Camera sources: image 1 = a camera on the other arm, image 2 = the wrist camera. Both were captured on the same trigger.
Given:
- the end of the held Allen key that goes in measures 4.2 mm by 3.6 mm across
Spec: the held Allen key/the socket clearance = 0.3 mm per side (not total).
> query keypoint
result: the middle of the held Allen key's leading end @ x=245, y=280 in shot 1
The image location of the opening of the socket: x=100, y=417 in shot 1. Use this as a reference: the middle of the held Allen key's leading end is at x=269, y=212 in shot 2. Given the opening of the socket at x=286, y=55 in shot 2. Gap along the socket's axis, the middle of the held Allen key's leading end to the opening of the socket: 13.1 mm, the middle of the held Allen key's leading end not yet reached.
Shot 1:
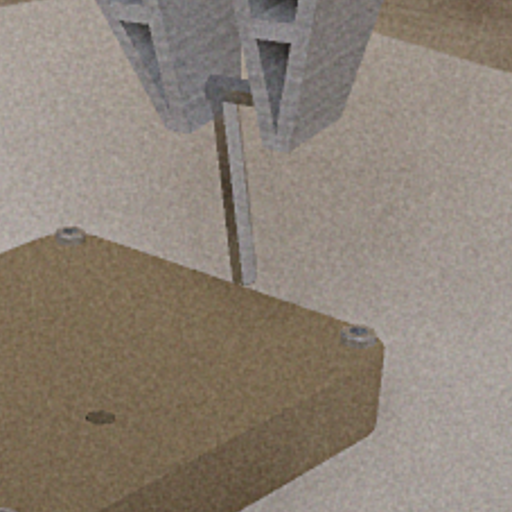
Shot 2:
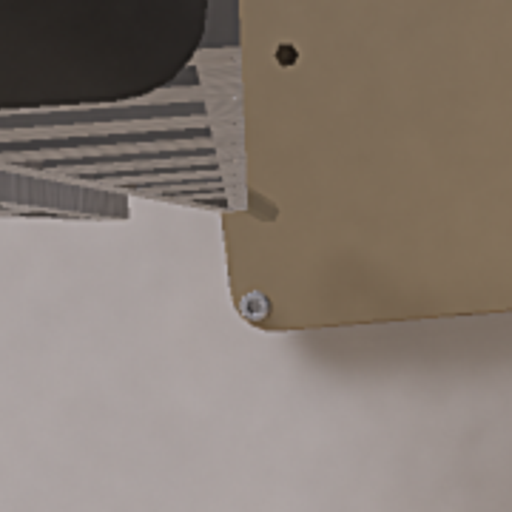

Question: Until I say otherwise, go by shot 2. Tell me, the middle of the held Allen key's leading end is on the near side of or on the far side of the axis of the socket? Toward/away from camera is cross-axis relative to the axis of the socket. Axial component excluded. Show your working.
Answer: Shot 2: tip at x=269, y=212, socket at x=286, y=55
Shot 1: tip at x=245, y=280, socket at x=100, y=417
Let g be the gap along the axis, d the offset away from shot 2's camera, and s the offset downward in shot 2
s ≈ 29.5 mm
In shot 2 it looks -9.0 mm out along the axis: 0.42 g + 0.89 d - 0.17 s = -9.0
In shot 1 it looks 22.1 mm out along the axis: 0.88 g - 0.42 d + 0.21 s = 22.1
Solving: g = 13.0 mm, d = -10.6 mm
Answer: Near side
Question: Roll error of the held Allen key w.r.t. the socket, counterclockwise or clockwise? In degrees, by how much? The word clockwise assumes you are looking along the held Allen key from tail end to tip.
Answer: Can't tell exactly from this view: probably between 5 deg clockwise and 27 deg counterclockwise. A closer look or another angle would help.
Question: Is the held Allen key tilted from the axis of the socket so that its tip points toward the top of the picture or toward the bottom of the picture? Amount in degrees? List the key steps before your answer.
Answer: Tip at x=269, y=212
10 mm back along its center line: x=247, y=199
If it were straight, that would be at x=244, y=210
The difference has a component of 10.9 px toward the top of the picture
At about 5.77 px/mm, that's 10.9 / 5.77 = 1.9 mm
Its tail end leans asin(1.9 / 10) = 11° that way, so its tip points toward the bottom of the picture
Answer: 11 deg down
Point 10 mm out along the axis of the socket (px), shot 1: x=102, y=357
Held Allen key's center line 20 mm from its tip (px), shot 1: x=232, y=163
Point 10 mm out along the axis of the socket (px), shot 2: x=264, y=43
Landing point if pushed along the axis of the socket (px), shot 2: x=297, y=214
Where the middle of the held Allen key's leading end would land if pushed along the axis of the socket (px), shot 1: x=239, y=355
